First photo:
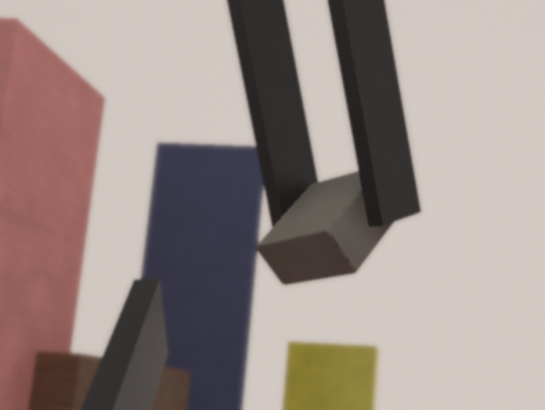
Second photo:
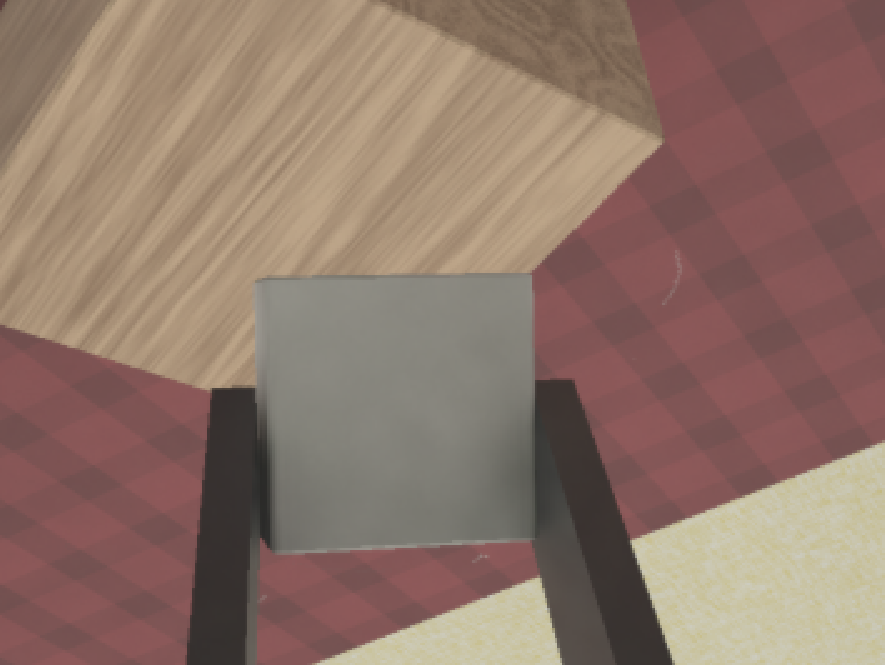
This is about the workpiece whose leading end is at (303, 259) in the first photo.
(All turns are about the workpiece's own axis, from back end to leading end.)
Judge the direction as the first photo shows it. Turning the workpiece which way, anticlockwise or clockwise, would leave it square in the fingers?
Clockwise
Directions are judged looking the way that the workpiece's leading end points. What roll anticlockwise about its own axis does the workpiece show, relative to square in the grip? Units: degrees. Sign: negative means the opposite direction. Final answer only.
-7
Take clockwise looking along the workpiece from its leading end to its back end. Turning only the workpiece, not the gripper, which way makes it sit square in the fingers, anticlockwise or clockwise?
Clockwise
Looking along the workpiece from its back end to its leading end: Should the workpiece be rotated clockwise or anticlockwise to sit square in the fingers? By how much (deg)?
Anticlockwise, 7°
